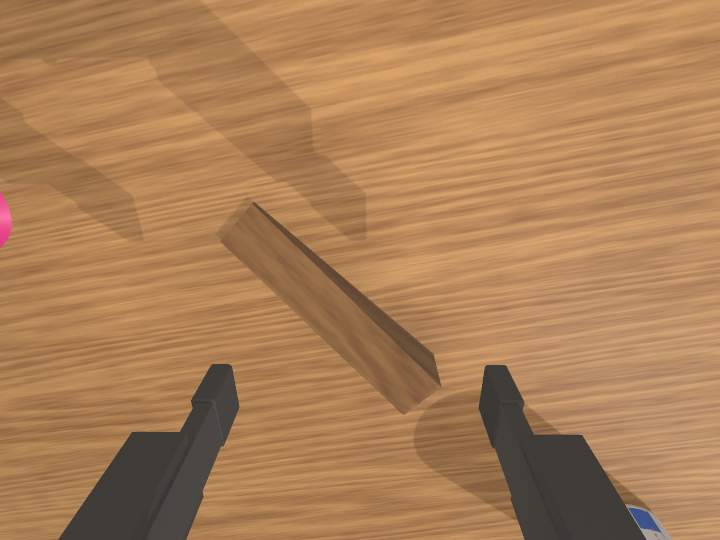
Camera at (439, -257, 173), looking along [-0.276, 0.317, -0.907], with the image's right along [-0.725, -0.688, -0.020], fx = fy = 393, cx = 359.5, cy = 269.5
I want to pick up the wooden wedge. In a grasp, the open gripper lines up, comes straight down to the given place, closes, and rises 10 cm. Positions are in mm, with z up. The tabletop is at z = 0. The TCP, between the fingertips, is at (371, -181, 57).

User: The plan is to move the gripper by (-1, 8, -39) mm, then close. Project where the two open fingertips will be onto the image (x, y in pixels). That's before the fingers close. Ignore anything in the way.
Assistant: (252, 340) and (446, 340)

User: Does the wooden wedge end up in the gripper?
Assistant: No
